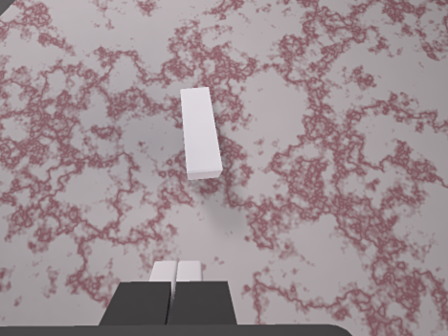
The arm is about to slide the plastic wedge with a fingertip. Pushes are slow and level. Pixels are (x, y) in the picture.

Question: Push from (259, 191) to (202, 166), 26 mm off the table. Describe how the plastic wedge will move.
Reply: It slides, and turns clockwise by about 30° (seen from above).
